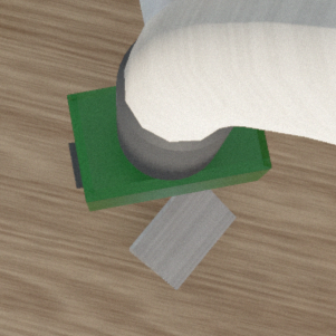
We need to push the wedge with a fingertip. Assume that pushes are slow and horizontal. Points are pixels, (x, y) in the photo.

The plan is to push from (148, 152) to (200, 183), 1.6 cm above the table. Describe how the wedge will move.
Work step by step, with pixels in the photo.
In the photo, it goes mostly right.
The center of mass is at (177, 227).
The push's line passes above the center of mass.
Pushing right, above the center of mass, turns it clockwise.
Answer: It slides, and turns clockwise by about 20° (seen from above).
